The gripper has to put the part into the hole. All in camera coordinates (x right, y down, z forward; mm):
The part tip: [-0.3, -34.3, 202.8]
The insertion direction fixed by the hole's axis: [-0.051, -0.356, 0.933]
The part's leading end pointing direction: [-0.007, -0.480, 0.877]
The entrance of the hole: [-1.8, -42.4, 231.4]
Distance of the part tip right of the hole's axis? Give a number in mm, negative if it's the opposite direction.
0.0

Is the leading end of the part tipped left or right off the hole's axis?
right

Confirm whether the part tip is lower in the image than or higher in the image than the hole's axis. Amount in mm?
higher, 2.7 mm

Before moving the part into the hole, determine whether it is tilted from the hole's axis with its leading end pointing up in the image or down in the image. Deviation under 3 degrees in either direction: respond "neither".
up
